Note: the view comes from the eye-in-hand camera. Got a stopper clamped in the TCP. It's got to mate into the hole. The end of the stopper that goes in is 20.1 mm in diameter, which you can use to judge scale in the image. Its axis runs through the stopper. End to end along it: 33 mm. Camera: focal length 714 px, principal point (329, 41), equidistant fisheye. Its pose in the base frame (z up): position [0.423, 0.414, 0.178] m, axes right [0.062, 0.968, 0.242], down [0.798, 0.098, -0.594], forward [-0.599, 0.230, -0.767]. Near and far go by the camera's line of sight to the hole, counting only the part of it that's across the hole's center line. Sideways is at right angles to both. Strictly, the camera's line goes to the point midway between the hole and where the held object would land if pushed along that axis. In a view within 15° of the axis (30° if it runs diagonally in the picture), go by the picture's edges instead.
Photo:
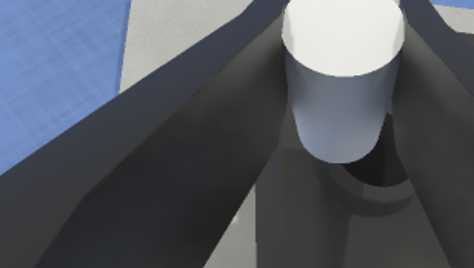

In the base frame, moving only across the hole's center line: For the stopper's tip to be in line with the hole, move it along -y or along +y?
+y
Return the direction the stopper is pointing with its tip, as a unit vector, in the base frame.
[0.03, 0.23, -0.97]
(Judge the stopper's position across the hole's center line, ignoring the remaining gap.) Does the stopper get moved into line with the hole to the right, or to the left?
right
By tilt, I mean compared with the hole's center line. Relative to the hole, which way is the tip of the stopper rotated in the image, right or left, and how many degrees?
Right, 12 degrees
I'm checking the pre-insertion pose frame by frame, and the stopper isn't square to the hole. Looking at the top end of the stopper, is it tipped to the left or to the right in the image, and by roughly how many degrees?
To the left, about 12°
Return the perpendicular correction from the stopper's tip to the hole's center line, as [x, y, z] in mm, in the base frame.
[-4.0, 13.2, 0.0]
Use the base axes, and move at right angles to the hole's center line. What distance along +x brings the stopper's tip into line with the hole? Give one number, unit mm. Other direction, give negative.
-4
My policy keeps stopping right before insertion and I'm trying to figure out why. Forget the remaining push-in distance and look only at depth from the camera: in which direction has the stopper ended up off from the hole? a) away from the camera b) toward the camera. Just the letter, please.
b
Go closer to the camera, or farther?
Farther.
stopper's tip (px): (338, 127)
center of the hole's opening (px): (377, 147)
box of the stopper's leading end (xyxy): [298, 94, 379, 163]
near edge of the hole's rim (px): (359, 180)
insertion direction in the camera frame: [-0.24, 0.59, 0.77]
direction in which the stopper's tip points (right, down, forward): [-0.01, 0.62, 0.78]
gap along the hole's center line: 14 mm
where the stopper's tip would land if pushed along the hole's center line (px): (322, 159)
